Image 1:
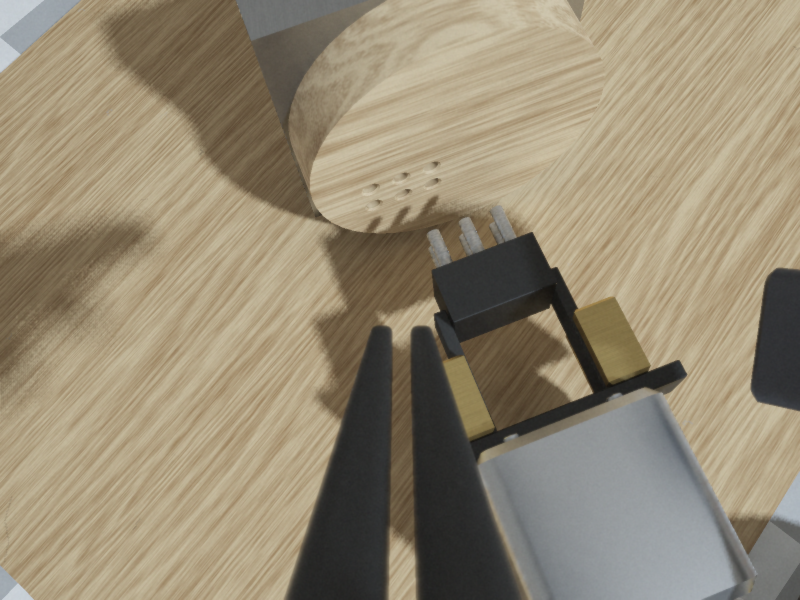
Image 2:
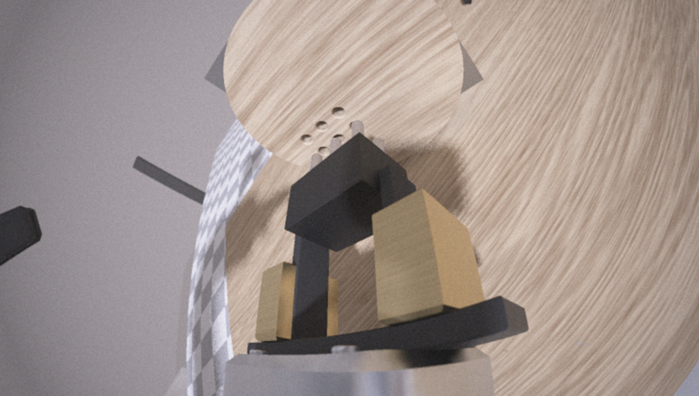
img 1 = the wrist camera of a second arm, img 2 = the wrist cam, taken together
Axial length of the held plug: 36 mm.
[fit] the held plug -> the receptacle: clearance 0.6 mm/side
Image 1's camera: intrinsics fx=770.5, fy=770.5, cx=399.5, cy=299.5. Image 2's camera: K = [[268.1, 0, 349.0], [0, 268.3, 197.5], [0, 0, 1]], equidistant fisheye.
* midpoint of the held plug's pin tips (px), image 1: [464, 228]
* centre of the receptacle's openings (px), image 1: [402, 186]
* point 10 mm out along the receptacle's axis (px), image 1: [411, 208]
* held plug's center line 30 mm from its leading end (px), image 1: [497, 300]
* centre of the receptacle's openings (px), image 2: [330, 133]
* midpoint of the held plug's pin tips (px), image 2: [346, 149]
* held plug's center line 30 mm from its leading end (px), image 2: [346, 208]
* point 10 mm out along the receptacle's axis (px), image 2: [329, 145]
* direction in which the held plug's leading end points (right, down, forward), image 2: [-0.01, -0.79, 0.61]
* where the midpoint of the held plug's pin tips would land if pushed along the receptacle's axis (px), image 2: [346, 113]
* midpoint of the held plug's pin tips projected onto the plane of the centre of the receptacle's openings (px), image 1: [437, 170]
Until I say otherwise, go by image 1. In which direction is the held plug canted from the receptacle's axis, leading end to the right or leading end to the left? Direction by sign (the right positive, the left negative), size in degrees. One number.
0
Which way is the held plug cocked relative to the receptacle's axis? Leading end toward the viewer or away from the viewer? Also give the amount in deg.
0°
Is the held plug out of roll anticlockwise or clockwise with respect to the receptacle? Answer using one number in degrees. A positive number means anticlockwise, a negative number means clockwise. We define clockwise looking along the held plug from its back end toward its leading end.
1
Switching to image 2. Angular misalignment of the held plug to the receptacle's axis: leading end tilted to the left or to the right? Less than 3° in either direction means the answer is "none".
none
